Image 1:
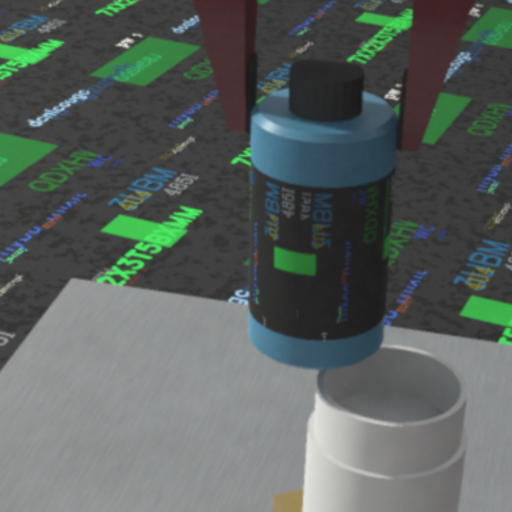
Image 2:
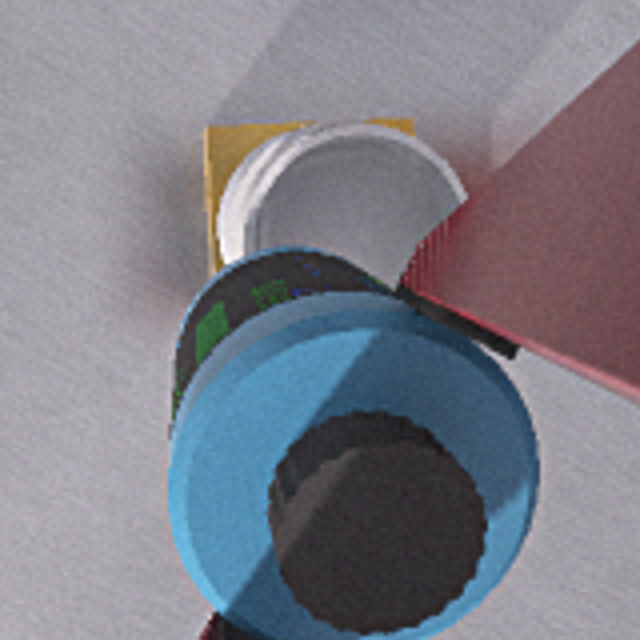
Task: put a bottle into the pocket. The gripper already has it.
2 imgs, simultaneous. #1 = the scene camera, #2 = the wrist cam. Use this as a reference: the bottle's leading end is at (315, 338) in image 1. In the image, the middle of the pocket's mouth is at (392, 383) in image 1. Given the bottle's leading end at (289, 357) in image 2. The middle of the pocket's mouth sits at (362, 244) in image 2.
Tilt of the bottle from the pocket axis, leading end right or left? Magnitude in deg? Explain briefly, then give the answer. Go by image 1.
Leading end at (315, 338)
50 mm back along its center line: (321, 197)
If it were straight, that would be at (324, 198)
The difference has a component of 3.2 px left
At about 3.25 px/mm, that's 3.2 / 3.25 = 1.0 mm
Its back end leans asin(1.0 / 50) = 1° that way, so its leading end points right
So: right, 1°
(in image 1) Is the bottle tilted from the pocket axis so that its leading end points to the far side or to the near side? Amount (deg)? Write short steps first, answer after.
If it were straight, the bottle would be seen about 59° from end-on
It's seen about 60° from end-on
Its back end leans 60 - 59 = 1° to the far side, so its leading end points to the near side
So: near side, 1°
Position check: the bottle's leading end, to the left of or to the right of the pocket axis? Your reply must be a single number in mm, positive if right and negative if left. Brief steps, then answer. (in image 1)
Leading end at (315, 338), pocket at (392, 383)
Gap along the axis ≈ 10.9 mm
Pushed straight in, it lands at (314, 366)
Its miss has a component of 79.2 px left
Scale that way ≈ 3.05 px/mm
Offset = 79.2 / 3.05 = 26.0 mm
So: -26.0
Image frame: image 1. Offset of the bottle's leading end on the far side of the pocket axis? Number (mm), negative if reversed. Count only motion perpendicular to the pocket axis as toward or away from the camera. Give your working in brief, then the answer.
Image 1: leading end at (315, 338), pocket at (392, 383)
Image 2: leading end at (289, 357), pocket at (362, 244)
Let g be the gap along the axis, d the offset away from image 1's camera, and s the offset to the right in image 1
s ≈ -25.9 mm
In image 1 it looks 12.3 mm out along the axis: 0.85 g + 0.53 d + 0.02 s = 12.3
In image 2 it looks -5.1 mm out along the axis: 0.22 g - 0.97 d + 0.04 s = -5.1
Solving: g = 10.9 mm, d = 6.7 mm
So: 6.7
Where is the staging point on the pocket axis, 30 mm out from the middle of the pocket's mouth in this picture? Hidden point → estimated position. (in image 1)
(400, 303)
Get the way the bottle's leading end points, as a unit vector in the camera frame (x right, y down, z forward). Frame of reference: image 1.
[-0.04, 0.86, 0.51]
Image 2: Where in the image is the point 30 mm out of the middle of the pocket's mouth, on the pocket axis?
(397, 257)
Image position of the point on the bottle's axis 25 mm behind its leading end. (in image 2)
(305, 388)
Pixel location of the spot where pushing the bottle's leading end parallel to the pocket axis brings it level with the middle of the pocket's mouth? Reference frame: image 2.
(282, 346)
